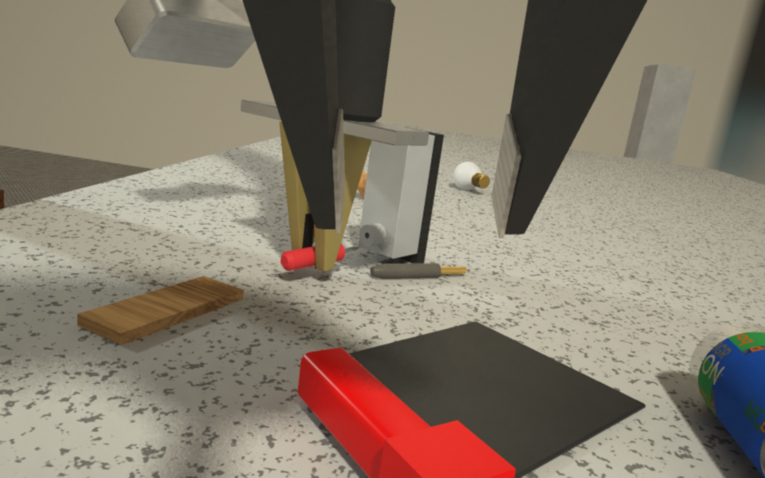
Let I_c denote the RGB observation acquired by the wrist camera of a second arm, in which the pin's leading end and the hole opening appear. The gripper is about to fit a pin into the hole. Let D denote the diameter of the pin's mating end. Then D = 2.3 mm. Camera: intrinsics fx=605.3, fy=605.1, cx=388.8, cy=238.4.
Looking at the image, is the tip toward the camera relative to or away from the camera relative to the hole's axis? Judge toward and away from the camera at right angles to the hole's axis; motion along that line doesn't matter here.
away

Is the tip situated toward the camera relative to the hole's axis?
no

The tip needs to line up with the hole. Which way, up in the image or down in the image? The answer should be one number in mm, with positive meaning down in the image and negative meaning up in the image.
-5.8

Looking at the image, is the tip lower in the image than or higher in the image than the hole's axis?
lower
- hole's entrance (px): x=367, y=235
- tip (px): x=358, y=247
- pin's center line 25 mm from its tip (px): x=325, y=254
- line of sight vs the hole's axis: 42°
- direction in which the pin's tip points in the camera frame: [0.63, -0.11, 0.77]

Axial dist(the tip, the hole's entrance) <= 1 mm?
no
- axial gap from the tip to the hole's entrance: 6.2 mm
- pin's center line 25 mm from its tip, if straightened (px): x=325, y=254
